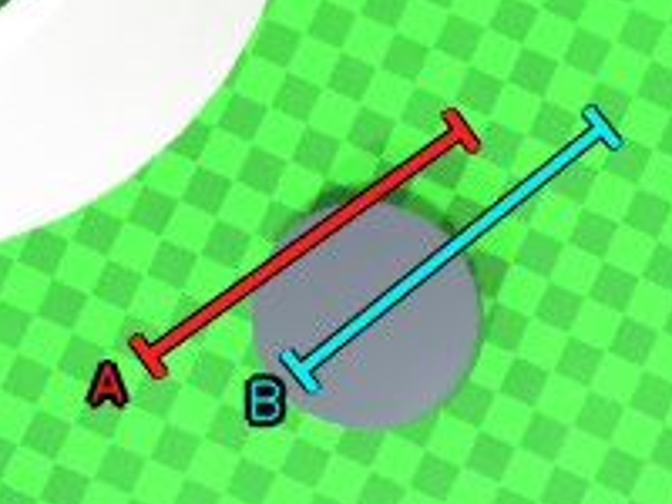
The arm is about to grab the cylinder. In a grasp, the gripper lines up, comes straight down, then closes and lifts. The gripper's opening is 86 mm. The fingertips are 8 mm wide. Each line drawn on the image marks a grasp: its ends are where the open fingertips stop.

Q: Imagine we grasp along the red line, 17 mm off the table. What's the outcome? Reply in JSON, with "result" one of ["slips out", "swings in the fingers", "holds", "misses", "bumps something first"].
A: {"result": "slips out"}
